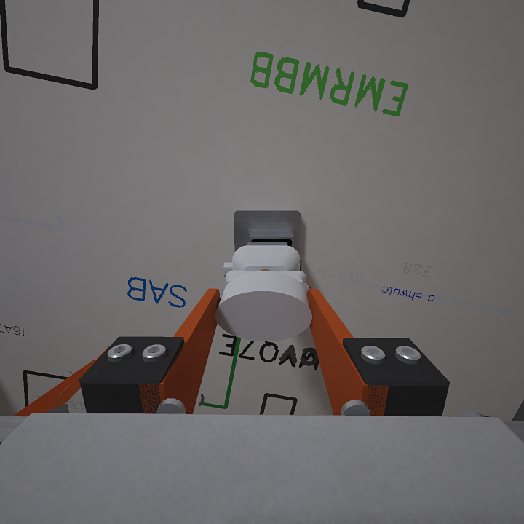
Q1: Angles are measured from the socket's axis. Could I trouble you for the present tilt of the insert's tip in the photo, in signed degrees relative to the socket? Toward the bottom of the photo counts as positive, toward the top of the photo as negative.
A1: -3°
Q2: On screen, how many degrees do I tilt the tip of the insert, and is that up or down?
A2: 3°, down
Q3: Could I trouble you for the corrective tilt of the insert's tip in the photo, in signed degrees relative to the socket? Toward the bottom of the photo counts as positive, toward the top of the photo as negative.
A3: +3°
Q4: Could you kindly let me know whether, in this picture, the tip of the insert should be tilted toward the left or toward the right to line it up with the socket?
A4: The tip should be tilted toward the left.
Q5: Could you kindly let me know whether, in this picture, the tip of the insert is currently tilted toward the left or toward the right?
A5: The tip is tilted toward the right.
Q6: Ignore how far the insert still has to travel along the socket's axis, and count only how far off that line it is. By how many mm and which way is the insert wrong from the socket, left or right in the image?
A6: 2.9 mm left
